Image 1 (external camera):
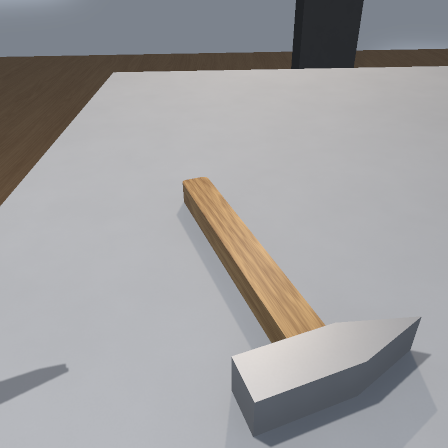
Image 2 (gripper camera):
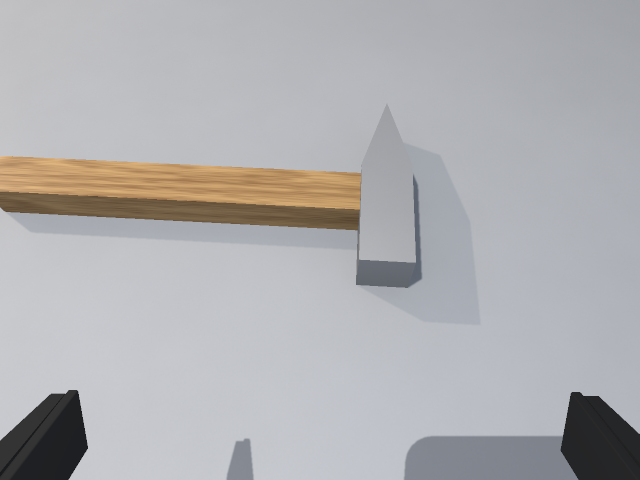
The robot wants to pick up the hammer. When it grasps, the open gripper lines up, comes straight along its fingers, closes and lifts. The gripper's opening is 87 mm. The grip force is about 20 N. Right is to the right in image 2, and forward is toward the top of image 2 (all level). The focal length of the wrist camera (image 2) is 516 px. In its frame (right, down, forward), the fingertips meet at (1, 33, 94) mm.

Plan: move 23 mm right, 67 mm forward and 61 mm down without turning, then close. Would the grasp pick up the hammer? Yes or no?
No

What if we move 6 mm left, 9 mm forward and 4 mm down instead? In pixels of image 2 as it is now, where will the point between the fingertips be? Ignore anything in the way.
(294, 378)

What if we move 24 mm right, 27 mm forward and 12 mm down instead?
(426, 310)

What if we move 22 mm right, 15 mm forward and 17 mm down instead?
(419, 367)
